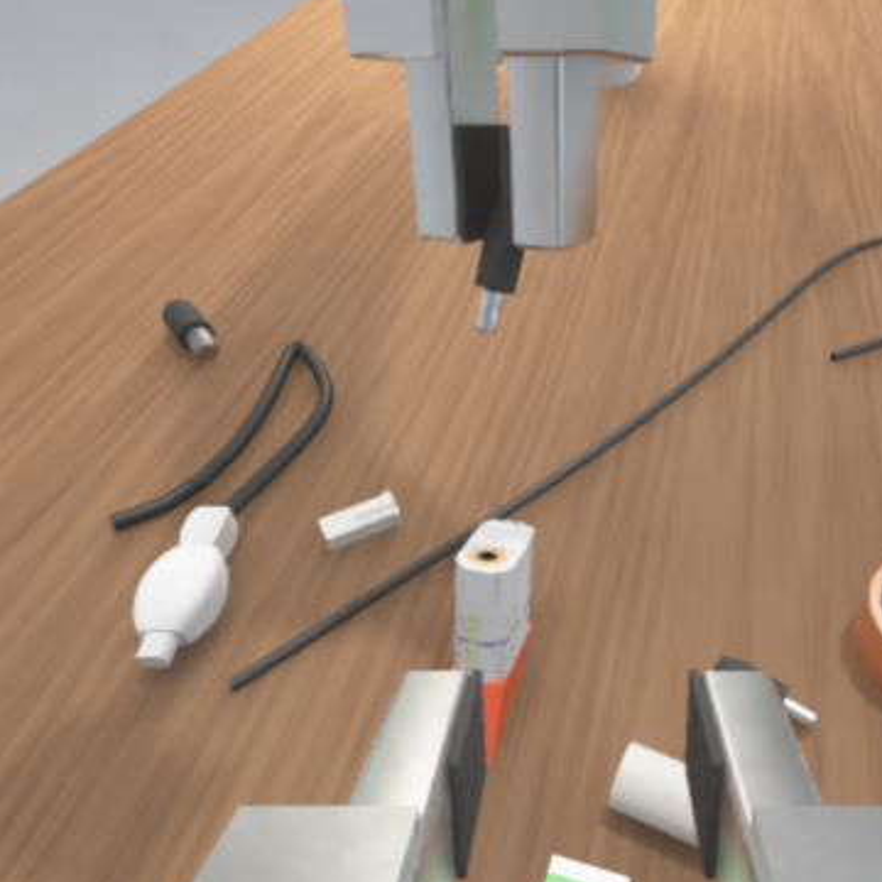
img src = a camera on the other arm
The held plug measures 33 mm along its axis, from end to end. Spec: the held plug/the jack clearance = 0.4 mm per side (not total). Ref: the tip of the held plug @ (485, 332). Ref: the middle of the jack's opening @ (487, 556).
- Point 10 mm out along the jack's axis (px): (489, 524)
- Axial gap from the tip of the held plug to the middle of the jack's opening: 6.43 cm
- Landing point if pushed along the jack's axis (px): (477, 558)

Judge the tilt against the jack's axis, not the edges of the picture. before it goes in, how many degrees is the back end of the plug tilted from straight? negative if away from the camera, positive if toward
-10.9°

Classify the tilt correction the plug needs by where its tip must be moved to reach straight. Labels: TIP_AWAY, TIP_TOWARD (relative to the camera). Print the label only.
TIP_AWAY

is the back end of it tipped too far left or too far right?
right

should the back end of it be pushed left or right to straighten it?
left

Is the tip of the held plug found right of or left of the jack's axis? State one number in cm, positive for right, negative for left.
-0.29

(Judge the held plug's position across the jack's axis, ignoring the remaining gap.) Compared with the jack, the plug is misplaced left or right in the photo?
Left
